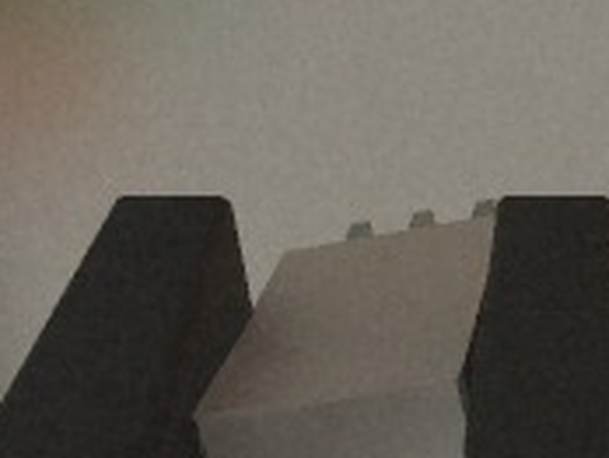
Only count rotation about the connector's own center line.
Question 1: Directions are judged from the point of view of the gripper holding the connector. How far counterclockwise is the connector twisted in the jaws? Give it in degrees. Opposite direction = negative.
10
